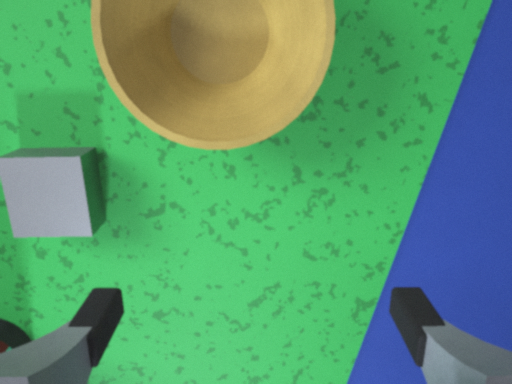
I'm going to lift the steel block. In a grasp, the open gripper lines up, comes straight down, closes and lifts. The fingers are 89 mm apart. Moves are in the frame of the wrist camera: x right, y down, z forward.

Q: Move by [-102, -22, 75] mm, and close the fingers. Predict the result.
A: It's held firmly, and lifts cleanly.

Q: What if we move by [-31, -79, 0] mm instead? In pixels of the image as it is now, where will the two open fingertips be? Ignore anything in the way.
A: [30, 63] and [296, 62]

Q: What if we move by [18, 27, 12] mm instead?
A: [183, 365] and [428, 365]

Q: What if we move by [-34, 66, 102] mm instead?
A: [119, 369] and [273, 368]

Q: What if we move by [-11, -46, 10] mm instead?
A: [102, 164] and [350, 163]
